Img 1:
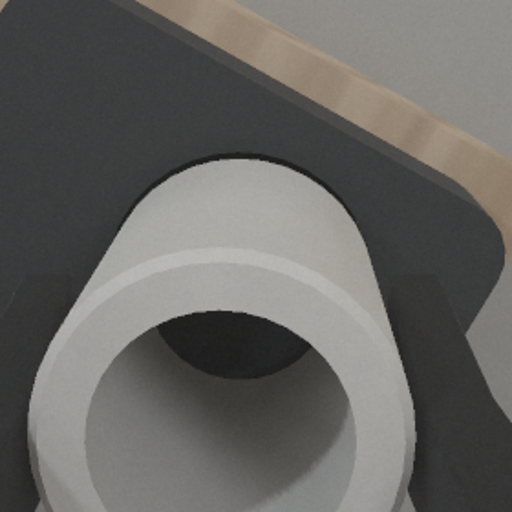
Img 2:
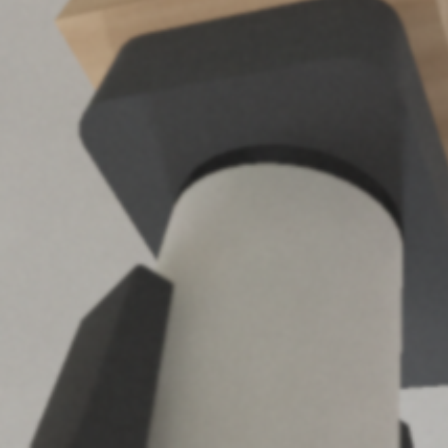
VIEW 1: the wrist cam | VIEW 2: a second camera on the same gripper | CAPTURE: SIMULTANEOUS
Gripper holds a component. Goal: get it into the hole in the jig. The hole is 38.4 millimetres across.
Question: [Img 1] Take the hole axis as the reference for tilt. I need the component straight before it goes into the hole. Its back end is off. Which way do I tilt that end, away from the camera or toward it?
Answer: Away from the camera.
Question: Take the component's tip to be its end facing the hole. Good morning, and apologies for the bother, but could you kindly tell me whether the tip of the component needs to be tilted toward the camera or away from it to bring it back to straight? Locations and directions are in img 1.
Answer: Toward
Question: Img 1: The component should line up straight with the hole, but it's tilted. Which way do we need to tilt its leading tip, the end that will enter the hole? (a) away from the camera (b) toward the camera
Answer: b
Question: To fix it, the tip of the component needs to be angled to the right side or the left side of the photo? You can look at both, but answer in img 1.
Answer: It needs to be angled to the left side.
